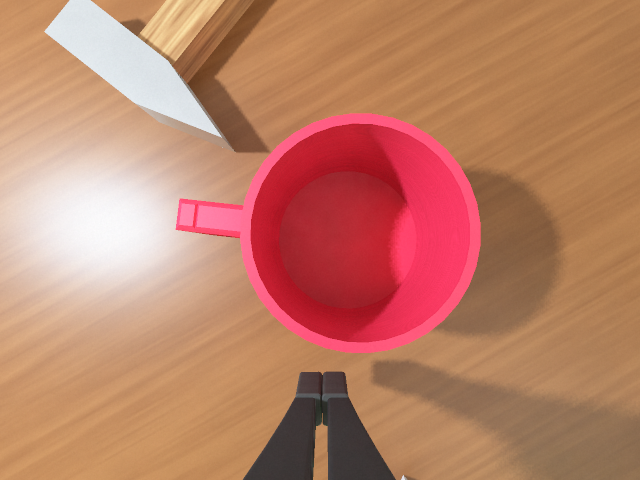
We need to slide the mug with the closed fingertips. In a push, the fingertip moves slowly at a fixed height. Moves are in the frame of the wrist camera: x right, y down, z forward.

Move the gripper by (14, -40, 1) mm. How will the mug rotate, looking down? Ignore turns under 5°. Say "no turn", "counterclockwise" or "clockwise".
counterclockwise

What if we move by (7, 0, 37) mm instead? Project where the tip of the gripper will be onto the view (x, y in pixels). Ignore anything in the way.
(334, 357)

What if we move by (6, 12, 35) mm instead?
(334, 381)

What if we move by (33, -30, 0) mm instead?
(401, 313)

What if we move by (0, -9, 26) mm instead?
(322, 346)

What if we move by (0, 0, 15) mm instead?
(322, 372)

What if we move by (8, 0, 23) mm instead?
(339, 366)
